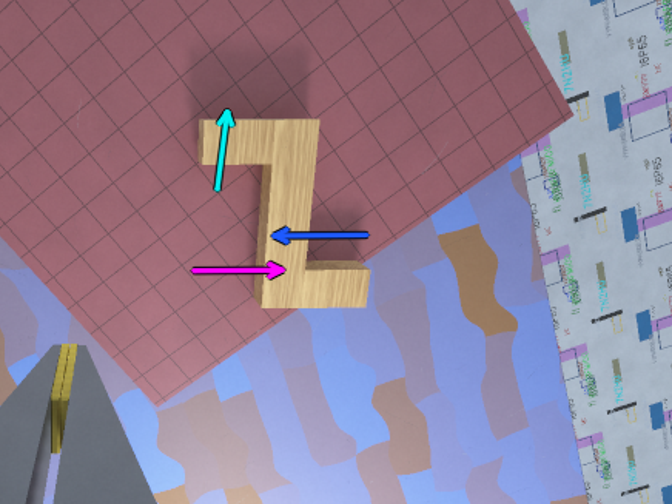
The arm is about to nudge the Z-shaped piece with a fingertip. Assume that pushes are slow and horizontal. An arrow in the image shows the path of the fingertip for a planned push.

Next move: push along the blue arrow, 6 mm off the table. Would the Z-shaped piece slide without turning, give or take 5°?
No.
